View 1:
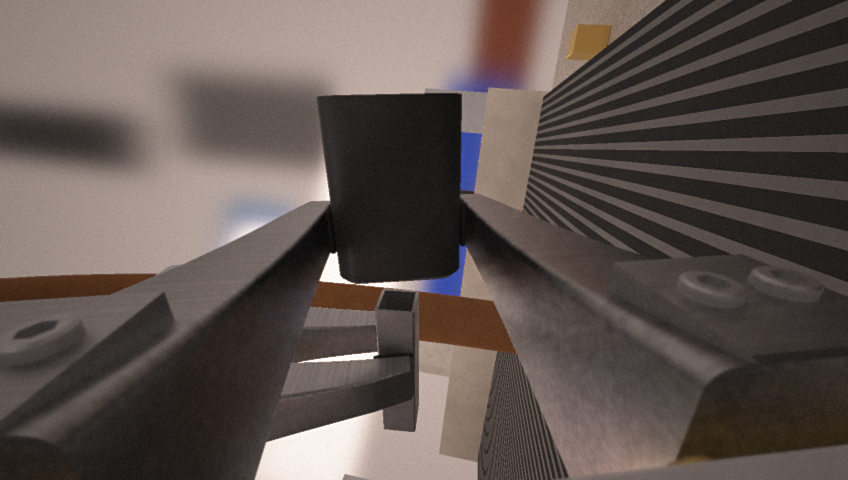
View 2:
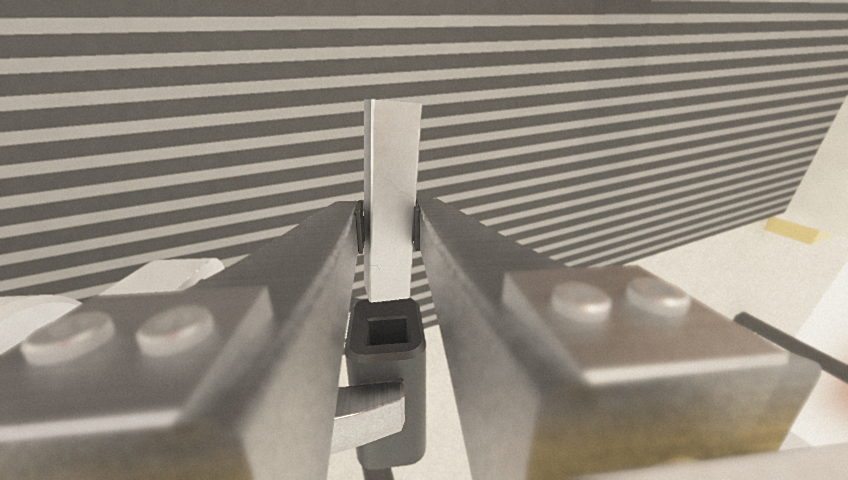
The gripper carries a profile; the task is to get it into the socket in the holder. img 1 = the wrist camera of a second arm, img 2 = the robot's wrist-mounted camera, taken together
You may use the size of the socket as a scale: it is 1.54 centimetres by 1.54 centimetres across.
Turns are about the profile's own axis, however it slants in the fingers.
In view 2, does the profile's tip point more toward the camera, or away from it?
Away
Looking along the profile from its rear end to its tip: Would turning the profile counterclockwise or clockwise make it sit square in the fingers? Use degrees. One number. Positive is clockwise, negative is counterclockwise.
11
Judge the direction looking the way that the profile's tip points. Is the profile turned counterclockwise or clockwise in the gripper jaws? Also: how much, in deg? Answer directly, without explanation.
11° counterclockwise
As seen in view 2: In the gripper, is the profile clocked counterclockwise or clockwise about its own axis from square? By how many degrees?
11° counterclockwise
